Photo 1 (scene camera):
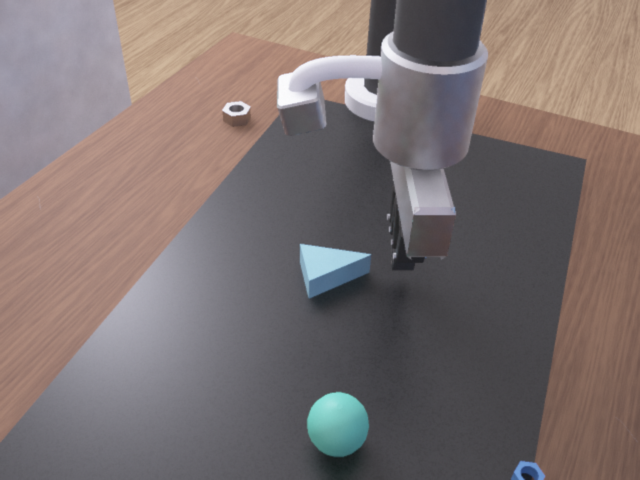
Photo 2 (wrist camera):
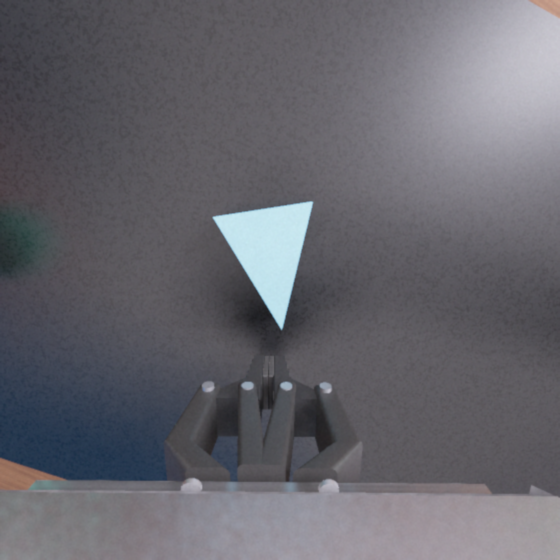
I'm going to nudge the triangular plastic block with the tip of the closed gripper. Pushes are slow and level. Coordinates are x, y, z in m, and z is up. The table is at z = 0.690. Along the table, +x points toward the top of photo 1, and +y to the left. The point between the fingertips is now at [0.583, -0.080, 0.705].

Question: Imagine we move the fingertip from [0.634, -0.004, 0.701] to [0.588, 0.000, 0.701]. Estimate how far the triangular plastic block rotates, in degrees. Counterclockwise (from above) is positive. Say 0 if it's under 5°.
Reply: 32
